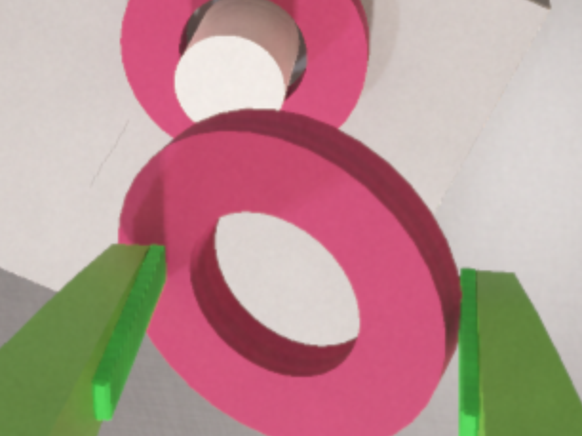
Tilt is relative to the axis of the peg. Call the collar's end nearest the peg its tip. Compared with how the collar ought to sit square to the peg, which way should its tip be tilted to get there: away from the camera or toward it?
Away from the camera
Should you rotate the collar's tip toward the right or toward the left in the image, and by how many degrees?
Toward the left, 18°
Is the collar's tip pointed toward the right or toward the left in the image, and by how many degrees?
Toward the right, 18°
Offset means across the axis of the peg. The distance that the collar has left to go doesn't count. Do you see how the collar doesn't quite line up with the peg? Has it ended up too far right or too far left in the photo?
It's ended up too far right.
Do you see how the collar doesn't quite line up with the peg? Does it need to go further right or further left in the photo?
It needs to go further left.
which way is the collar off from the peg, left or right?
right
